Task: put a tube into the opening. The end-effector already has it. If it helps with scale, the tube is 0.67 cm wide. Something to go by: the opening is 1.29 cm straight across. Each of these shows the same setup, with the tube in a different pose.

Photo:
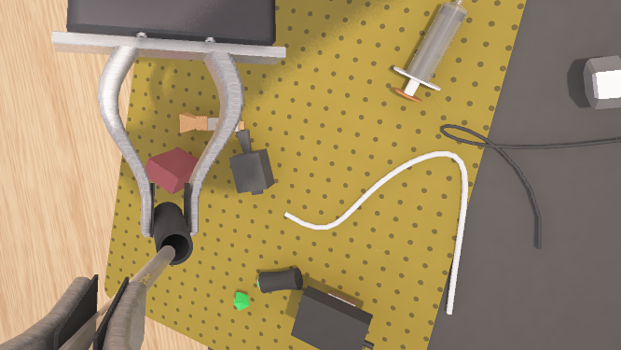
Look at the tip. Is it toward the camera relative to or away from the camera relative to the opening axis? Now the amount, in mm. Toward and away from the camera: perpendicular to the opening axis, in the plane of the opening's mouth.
Away, 0.3 mm
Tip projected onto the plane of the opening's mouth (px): [167, 250]
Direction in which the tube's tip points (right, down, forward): [0.02, 0.14, 0.99]

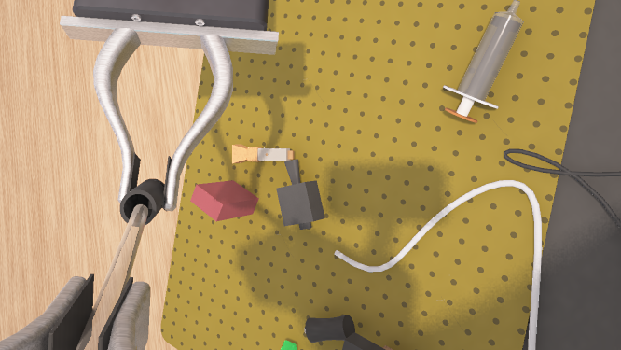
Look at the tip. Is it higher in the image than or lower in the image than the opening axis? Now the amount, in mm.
Lower, 1.0 mm
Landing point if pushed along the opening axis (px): [142, 210]
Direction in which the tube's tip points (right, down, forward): [-0.09, -0.04, 1.00]
